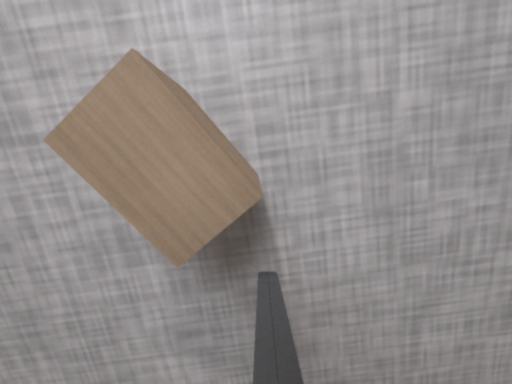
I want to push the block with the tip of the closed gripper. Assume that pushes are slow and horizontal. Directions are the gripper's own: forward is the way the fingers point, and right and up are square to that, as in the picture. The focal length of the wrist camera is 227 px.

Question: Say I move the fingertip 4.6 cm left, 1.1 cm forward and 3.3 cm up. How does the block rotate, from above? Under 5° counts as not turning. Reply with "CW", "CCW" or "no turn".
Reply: CW

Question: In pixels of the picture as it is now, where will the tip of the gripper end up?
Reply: (188, 220)

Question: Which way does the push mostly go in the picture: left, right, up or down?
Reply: left

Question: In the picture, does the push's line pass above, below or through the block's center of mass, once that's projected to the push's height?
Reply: Below it

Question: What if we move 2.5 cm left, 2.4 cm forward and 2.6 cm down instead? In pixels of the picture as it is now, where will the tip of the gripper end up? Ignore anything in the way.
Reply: (230, 272)

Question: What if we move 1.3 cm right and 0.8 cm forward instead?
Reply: (286, 264)
